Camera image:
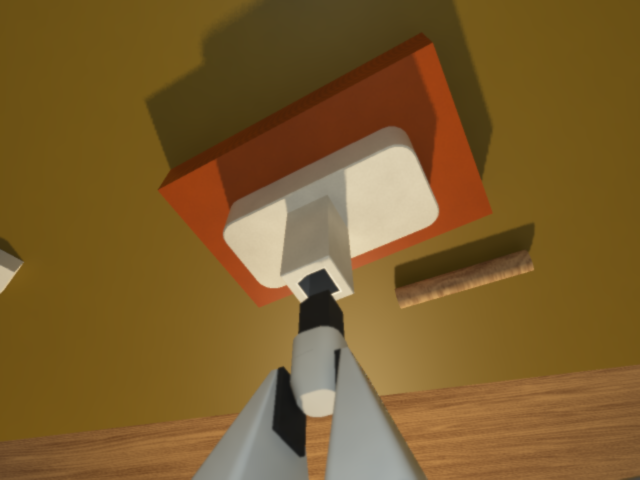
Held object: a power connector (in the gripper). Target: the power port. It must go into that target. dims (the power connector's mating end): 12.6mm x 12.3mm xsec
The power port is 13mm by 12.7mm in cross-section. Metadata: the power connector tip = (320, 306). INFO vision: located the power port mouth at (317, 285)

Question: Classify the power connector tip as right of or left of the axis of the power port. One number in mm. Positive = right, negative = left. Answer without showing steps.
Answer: 1.1

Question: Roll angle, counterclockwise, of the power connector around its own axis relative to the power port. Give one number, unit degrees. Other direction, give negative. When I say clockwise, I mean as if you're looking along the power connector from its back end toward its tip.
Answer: -3

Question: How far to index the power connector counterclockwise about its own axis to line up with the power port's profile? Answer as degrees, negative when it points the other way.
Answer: 3

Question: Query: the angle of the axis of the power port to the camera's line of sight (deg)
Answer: 42 deg

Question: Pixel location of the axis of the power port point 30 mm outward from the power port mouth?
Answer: (317, 347)

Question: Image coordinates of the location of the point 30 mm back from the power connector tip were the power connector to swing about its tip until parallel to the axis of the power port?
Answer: (320, 375)

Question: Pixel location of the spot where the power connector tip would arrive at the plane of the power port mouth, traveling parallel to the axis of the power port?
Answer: (320, 286)

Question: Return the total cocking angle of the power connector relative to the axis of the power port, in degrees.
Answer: 0 deg
